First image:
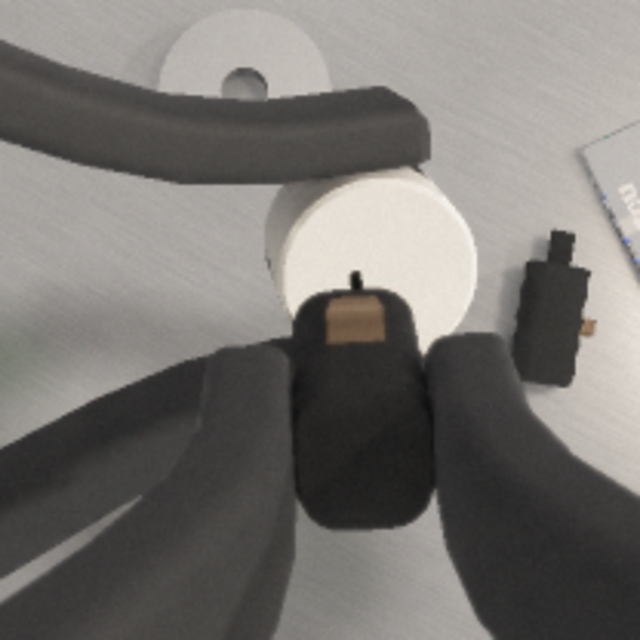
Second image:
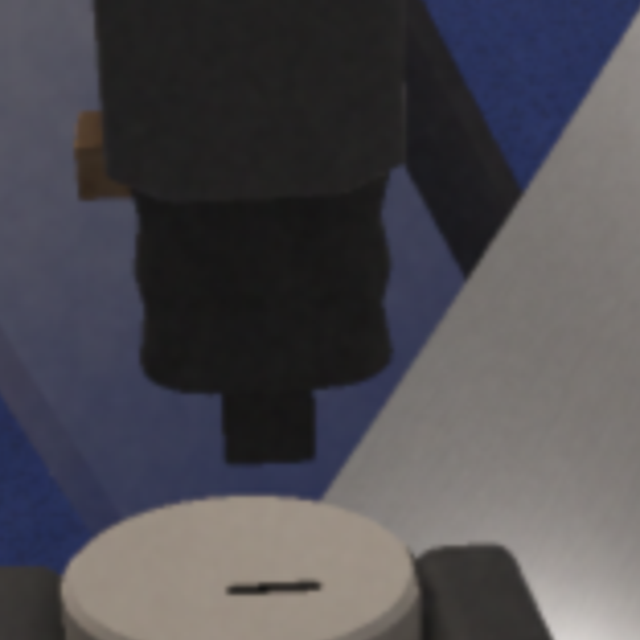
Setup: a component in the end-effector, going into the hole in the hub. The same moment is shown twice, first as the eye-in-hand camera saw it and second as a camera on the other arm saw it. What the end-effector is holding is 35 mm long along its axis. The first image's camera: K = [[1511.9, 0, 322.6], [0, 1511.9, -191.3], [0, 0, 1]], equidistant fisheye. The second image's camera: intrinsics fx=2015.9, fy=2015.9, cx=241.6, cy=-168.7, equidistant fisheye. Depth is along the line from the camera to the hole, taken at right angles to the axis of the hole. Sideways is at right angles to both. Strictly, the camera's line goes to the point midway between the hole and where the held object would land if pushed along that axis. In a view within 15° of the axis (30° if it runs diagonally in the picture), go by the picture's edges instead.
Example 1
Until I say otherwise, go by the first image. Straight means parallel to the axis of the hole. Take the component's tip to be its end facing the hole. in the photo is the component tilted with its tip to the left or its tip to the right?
right
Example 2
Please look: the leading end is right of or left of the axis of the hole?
left
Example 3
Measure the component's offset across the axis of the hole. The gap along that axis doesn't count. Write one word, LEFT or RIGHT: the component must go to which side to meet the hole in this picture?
RIGHT
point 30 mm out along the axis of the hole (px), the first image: [406, 394]
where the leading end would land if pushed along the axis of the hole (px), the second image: [275, 603]
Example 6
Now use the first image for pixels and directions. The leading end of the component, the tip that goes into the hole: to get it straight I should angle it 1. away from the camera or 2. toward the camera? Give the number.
2
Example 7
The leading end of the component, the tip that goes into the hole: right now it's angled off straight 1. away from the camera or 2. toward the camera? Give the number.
1
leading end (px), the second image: [270, 460]
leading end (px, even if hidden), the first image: [352, 327]
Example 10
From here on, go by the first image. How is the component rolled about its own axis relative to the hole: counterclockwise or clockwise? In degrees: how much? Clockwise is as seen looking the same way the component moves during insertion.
clockwise, 0.8 degrees
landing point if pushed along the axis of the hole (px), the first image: [338, 297]
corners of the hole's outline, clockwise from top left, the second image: [226, 585], [321, 580], [322, 590], [226, 595]
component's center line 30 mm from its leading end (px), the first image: [362, 440]
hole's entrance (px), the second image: [274, 588]
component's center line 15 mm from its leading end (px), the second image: [261, 241]
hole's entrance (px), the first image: [356, 295]
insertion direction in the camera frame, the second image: [0.04, 0.99, 0.13]
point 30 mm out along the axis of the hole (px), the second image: [258, 139]
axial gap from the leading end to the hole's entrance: 10.1 mm
